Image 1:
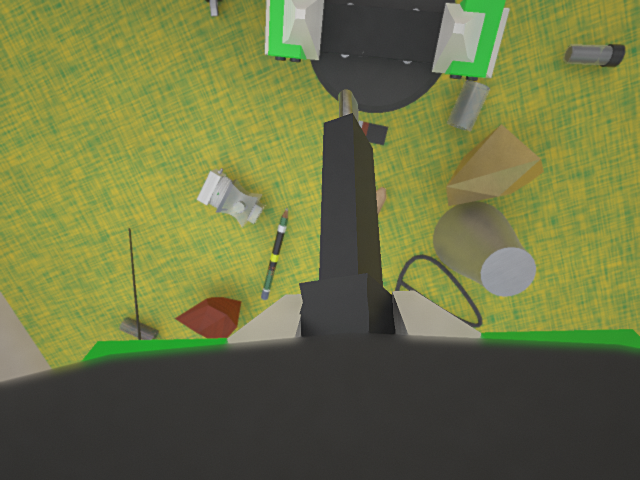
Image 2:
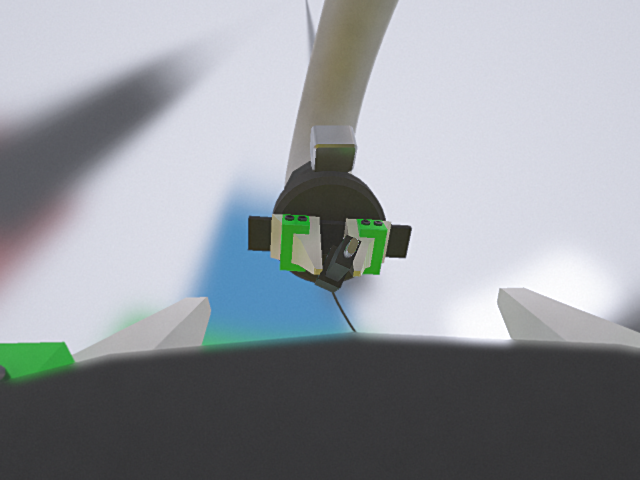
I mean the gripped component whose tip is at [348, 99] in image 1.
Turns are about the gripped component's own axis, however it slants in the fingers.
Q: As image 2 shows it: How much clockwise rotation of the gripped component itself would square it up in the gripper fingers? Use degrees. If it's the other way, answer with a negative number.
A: -22
